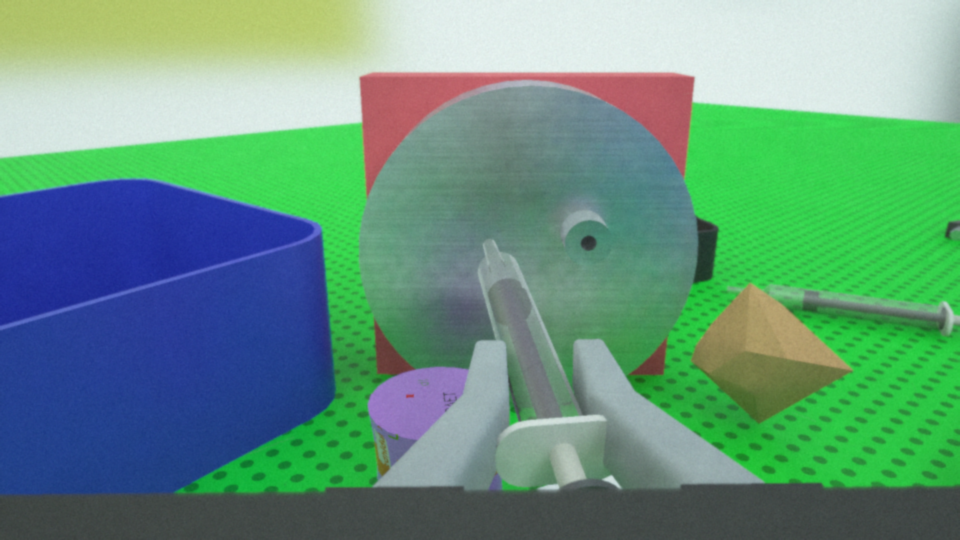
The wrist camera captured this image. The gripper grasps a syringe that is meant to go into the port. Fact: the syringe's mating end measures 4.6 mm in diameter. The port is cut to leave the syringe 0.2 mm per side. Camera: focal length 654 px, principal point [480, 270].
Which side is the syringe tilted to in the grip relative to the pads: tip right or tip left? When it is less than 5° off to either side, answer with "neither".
left
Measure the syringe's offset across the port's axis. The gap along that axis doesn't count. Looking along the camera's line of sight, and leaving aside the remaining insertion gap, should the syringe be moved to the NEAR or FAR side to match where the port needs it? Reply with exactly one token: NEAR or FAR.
FAR
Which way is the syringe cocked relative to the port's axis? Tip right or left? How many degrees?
6° left
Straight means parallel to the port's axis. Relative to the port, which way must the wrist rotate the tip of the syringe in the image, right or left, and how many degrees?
Right, 6 degrees
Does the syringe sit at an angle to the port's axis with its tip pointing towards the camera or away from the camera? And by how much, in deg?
5° towards
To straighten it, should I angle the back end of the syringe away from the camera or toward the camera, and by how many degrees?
Toward the camera, 5 degrees
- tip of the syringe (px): [489, 244]
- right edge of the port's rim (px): [596, 241]
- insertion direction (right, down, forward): [0.01, -0.34, 0.94]
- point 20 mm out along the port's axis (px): [599, 264]
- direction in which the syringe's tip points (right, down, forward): [-0.11, -0.39, 0.91]
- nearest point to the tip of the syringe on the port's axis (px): [595, 256]
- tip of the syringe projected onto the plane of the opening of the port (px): [489, 232]
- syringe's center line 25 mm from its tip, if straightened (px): [489, 274]
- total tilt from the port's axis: 8°
